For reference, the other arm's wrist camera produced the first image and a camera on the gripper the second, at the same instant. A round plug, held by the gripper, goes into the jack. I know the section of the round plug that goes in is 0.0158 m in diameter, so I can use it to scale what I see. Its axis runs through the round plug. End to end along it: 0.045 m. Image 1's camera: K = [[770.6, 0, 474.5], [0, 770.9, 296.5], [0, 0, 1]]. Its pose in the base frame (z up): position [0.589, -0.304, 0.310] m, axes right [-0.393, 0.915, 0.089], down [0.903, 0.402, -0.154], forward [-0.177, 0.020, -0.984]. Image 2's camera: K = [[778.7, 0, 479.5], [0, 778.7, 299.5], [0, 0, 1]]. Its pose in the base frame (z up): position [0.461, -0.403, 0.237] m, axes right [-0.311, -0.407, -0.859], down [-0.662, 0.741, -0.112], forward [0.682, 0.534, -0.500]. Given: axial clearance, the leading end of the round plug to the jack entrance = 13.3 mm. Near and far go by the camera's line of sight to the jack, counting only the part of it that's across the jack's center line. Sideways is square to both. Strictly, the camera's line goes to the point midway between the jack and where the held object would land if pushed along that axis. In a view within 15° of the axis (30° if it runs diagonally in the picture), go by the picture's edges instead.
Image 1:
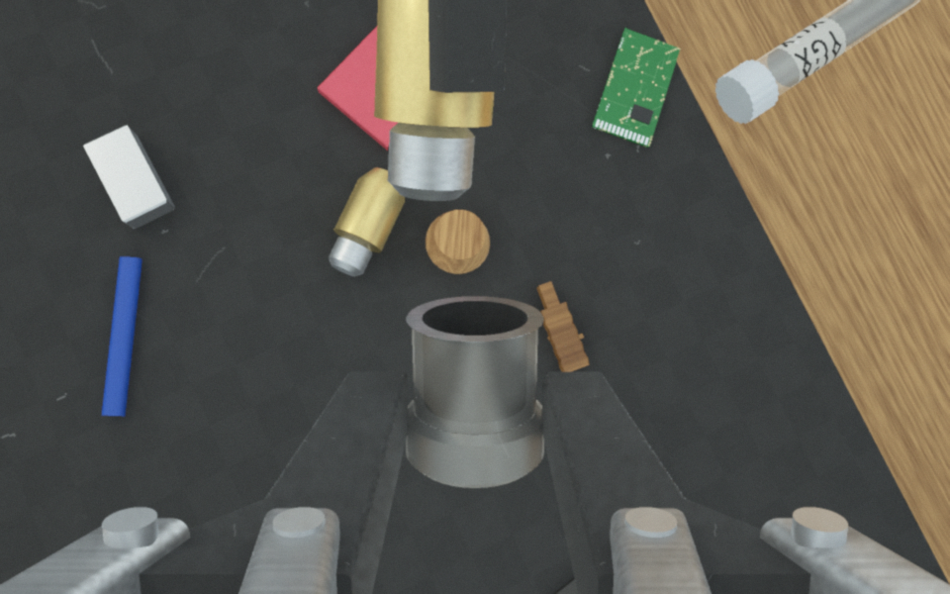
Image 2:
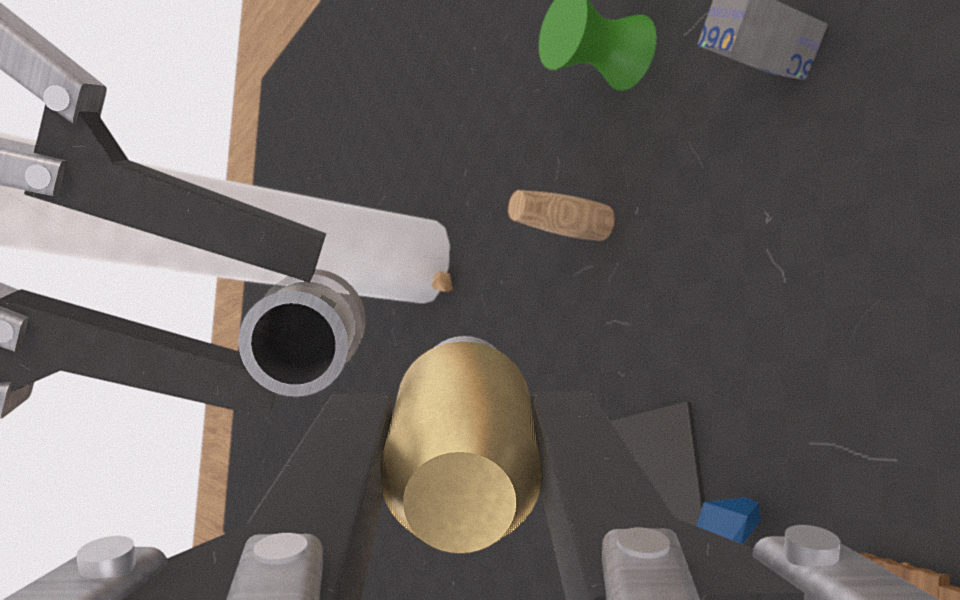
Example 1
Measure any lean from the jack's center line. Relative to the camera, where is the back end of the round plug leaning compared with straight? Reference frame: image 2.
Away from the camera
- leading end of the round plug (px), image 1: (428, 195)
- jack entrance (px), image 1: (474, 317)
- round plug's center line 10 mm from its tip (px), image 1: (431, 142)
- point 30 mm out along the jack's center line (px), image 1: (474, 119)
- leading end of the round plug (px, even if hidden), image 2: (465, 373)
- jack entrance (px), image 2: (293, 344)
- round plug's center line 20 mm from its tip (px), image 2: (463, 419)
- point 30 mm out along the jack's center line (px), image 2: (253, 391)
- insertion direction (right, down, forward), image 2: [-0.03, -0.19, 0.98]
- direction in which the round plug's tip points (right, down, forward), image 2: [0.00, -0.27, 0.96]
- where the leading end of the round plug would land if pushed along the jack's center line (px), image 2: (464, 354)
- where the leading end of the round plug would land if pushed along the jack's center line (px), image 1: (430, 262)
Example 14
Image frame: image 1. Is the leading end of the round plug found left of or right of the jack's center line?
left
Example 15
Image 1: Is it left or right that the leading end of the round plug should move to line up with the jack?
right
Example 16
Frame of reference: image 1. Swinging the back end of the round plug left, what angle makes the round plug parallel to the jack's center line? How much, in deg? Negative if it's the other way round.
+4
